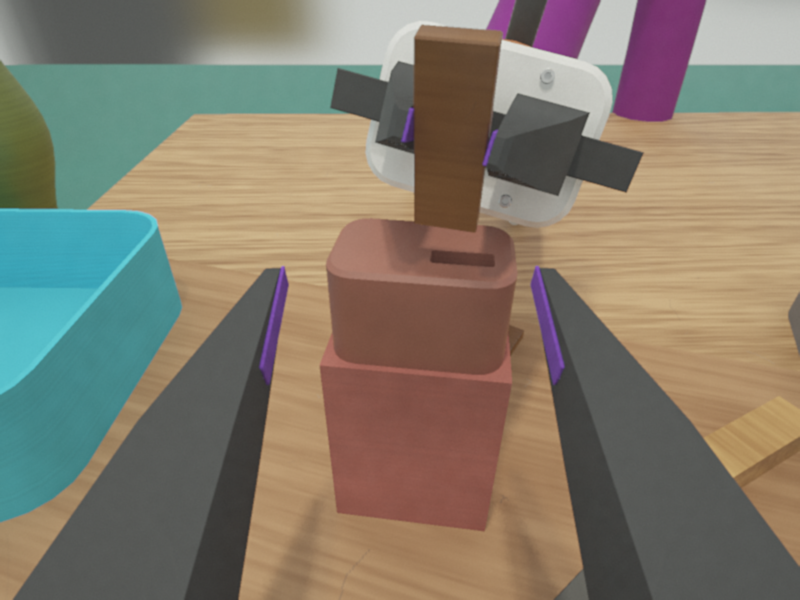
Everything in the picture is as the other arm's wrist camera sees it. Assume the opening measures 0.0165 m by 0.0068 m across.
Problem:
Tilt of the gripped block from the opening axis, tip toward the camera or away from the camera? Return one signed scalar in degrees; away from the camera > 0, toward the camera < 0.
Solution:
16

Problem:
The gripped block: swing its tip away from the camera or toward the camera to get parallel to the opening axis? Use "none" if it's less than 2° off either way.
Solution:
Toward

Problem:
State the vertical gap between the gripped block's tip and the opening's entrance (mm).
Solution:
10.3 mm

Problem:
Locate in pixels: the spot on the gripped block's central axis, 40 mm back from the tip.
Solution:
(456, 59)

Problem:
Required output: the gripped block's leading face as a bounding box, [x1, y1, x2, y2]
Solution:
[415, 211, 477, 232]

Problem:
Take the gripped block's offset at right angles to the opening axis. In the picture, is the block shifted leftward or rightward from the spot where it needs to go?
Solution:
It's shifted leftward.

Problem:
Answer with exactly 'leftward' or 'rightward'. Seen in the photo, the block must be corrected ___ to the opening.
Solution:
rightward

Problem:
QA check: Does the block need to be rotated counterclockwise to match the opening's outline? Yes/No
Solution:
Yes

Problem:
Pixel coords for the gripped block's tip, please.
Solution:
(446, 221)

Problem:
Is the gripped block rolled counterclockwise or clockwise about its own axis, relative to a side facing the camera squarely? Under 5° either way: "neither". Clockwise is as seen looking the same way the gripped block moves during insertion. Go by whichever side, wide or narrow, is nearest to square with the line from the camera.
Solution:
Clockwise

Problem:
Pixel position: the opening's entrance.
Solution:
(462, 258)

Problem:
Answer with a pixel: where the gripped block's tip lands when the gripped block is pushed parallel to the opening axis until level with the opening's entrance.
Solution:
(444, 257)

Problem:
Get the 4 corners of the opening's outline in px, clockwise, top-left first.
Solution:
(431, 249), (494, 254), (495, 267), (429, 262)
